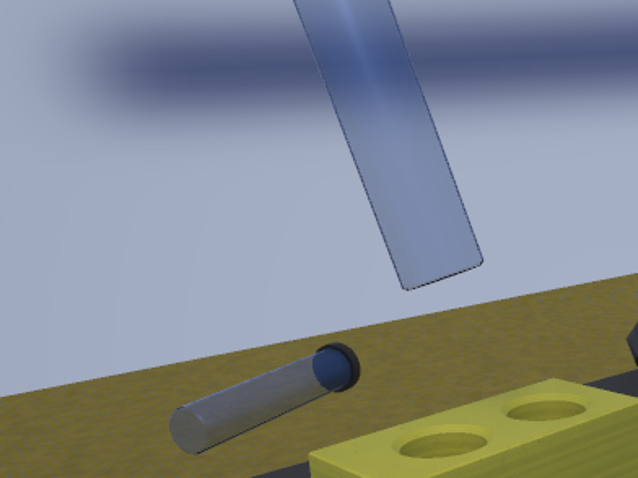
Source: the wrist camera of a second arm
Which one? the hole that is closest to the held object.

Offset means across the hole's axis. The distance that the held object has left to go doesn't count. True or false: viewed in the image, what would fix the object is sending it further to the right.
False
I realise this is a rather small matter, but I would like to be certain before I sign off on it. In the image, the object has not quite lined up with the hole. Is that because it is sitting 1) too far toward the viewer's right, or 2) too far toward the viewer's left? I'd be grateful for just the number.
1
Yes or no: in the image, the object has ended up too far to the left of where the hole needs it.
No
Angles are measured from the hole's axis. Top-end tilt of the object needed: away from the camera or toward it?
The top end needs tilting 8° toward the camera.
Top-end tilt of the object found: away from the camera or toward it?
The top end is tilted 8° away from the camera.
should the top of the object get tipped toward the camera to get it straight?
yes
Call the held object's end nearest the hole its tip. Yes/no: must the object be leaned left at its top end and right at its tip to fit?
no
